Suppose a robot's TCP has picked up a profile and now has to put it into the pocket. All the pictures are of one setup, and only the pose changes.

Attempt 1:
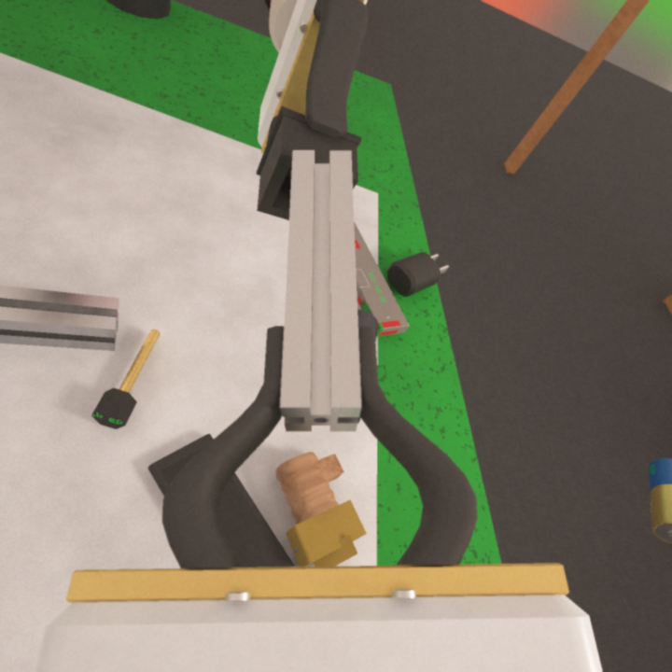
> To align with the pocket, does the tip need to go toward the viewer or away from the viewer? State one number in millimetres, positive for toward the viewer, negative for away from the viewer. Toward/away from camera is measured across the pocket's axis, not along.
-16.4

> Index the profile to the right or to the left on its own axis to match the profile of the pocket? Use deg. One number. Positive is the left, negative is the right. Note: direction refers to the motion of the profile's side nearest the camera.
-23

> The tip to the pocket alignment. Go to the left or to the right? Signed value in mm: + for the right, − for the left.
-6.1

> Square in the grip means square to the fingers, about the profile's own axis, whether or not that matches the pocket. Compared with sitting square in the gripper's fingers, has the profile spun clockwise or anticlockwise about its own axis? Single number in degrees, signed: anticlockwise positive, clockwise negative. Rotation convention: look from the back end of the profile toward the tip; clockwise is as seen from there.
0

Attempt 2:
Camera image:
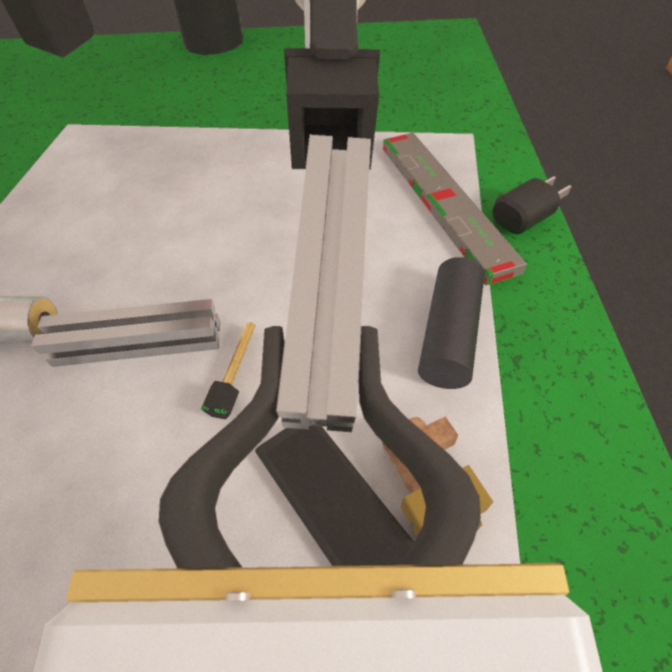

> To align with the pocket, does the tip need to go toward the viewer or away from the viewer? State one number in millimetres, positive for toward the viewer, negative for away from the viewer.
-0.3

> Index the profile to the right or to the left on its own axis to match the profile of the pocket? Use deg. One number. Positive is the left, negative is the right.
0

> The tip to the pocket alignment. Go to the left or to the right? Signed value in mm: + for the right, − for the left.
-2.4

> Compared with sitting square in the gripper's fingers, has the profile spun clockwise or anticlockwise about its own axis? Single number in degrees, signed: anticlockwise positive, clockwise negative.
0

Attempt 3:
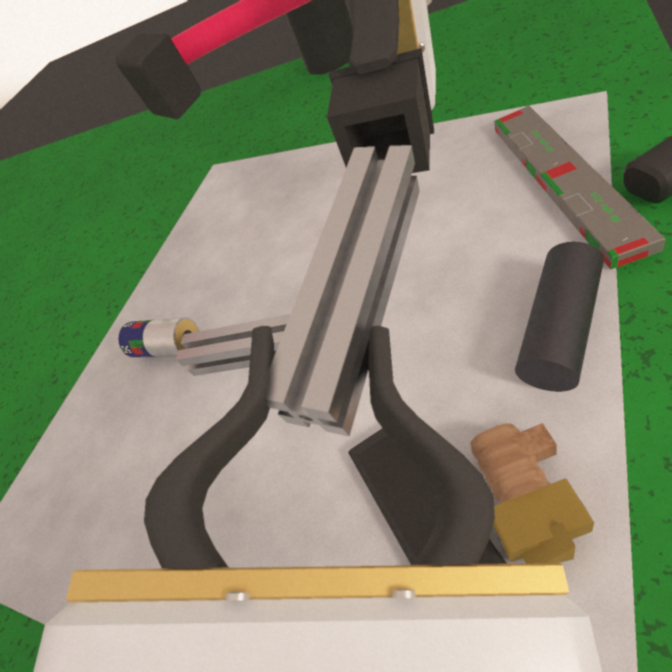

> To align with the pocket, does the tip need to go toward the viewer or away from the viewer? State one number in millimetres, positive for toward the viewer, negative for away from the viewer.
-0.9

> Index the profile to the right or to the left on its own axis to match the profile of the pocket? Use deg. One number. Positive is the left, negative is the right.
1

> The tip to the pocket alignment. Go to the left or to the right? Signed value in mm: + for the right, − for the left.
-3.4

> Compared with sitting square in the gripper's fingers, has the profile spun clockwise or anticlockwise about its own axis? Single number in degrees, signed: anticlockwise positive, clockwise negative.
19

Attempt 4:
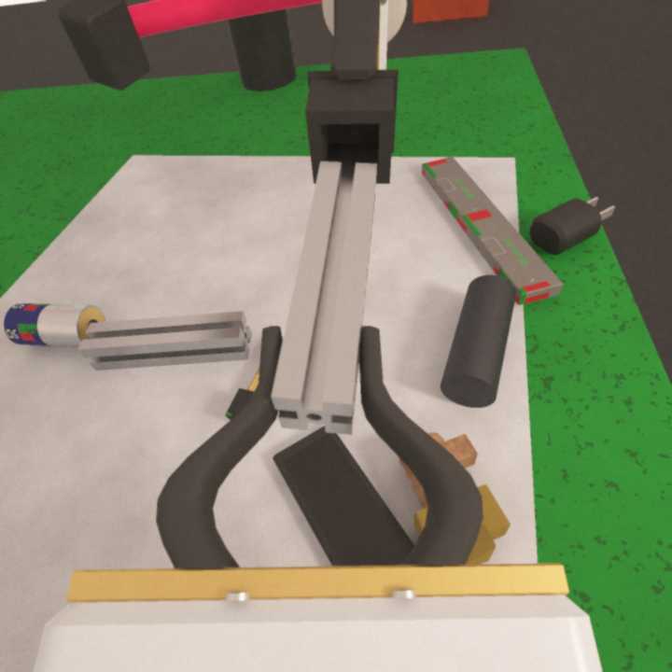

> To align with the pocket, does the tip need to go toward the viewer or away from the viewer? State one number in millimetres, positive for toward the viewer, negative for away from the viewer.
4.7

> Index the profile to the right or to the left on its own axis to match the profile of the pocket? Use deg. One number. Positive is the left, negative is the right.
2

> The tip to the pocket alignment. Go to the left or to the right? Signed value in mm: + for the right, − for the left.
-0.6

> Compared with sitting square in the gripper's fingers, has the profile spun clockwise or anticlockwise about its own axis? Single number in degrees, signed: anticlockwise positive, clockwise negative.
3

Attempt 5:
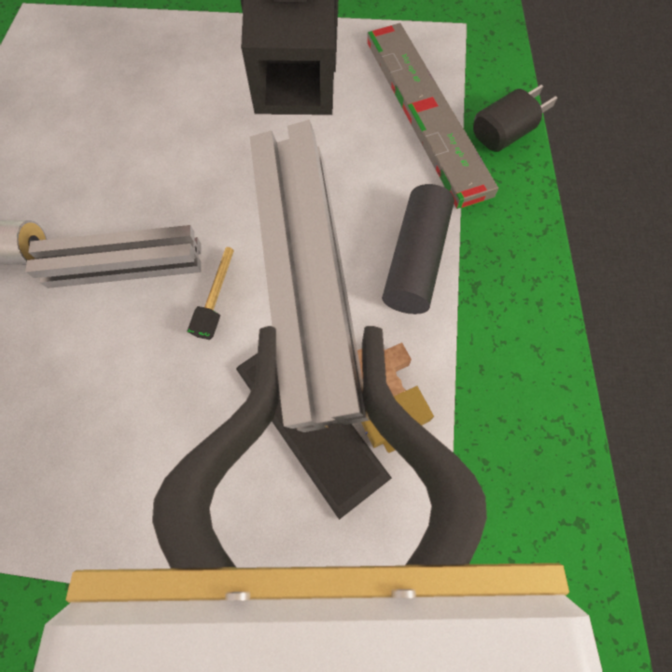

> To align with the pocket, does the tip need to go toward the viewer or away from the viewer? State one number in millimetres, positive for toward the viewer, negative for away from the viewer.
-6.1

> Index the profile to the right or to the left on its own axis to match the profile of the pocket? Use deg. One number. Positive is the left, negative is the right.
-13

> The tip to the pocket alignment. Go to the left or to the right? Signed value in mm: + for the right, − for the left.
0.4

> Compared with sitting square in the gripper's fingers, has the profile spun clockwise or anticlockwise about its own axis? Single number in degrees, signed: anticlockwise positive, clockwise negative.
13

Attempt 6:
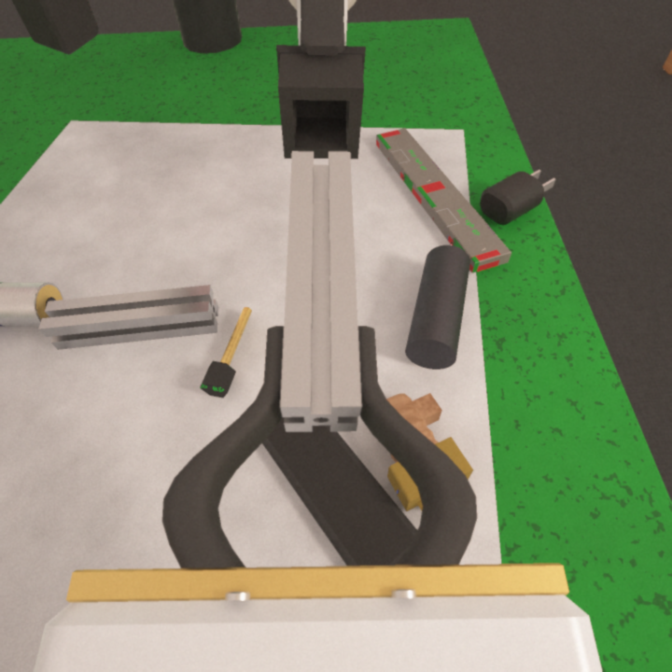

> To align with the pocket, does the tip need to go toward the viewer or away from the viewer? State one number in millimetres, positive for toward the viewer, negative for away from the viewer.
0.0

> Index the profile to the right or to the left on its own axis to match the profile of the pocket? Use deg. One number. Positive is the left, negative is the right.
0

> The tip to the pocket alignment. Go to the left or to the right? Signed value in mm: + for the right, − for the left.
0.0

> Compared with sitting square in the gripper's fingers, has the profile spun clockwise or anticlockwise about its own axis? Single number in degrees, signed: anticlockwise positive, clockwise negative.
0

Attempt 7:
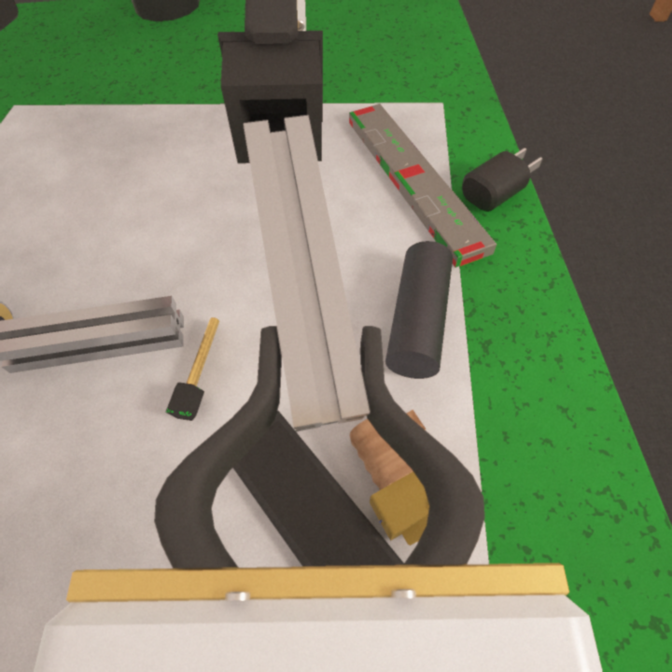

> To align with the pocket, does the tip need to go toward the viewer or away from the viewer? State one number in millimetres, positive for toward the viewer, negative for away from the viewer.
-2.0

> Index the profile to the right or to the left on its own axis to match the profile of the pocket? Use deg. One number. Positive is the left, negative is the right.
0

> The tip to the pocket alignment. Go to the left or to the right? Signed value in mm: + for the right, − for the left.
-0.7

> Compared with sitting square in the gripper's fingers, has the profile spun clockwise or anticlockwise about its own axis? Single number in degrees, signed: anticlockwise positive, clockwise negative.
-1

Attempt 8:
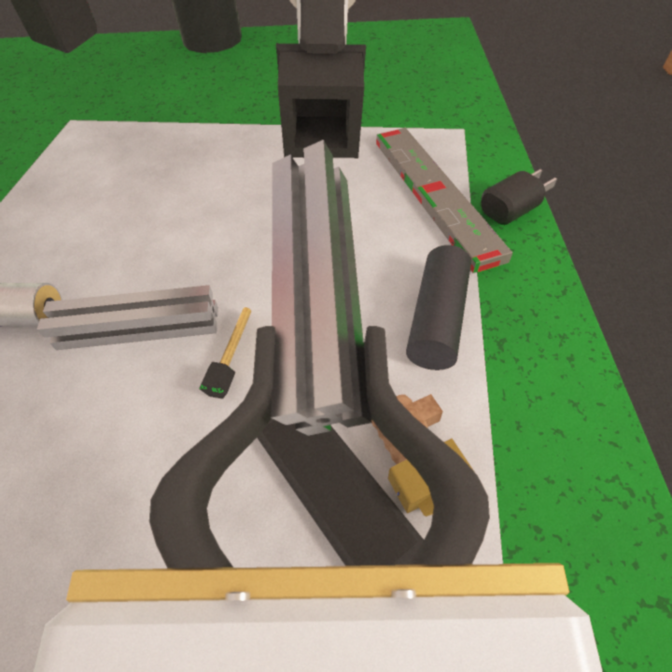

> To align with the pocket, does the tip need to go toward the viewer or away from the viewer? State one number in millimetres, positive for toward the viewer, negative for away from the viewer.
-0.1

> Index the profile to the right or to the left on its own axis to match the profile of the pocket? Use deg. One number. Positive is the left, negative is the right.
-27

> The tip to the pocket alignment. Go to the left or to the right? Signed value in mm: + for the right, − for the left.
3.7

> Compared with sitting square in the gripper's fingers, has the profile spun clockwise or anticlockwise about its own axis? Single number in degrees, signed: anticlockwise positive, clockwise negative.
27
